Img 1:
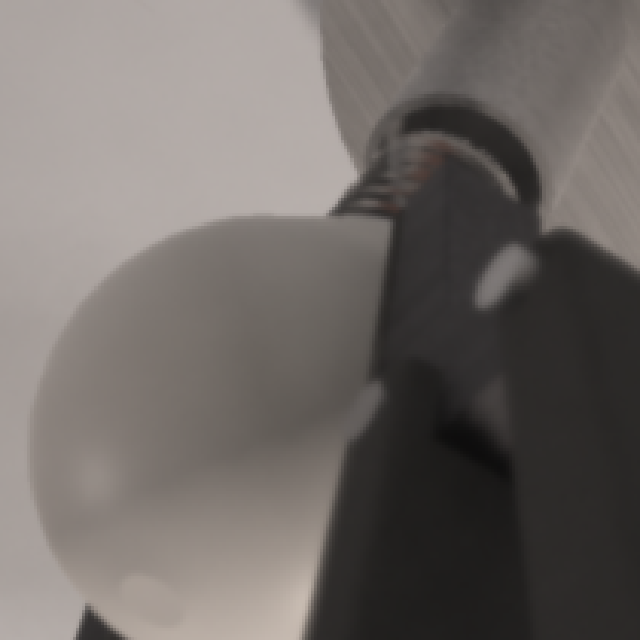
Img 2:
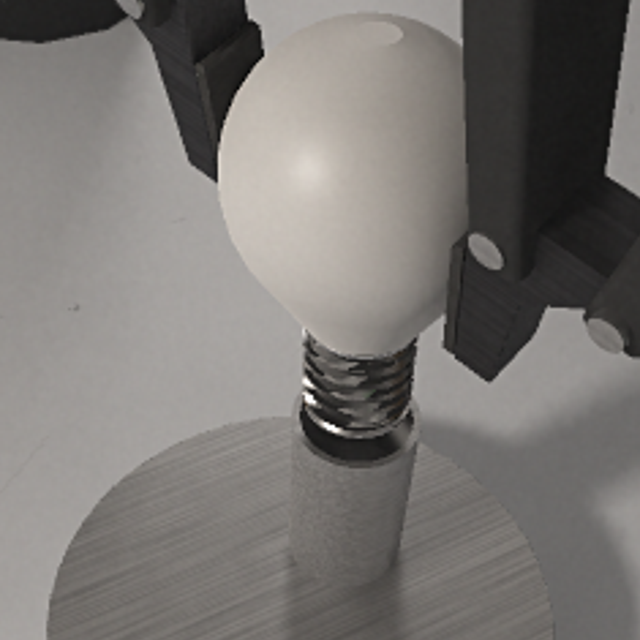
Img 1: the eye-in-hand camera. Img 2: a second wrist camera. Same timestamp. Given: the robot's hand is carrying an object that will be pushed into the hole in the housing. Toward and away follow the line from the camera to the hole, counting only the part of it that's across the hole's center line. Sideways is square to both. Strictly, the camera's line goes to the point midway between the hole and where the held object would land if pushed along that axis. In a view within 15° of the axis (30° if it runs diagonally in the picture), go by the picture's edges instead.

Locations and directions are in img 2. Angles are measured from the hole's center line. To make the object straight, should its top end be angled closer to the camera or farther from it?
It should be angled closer to the camera.
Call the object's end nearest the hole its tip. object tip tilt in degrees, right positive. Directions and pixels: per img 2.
2
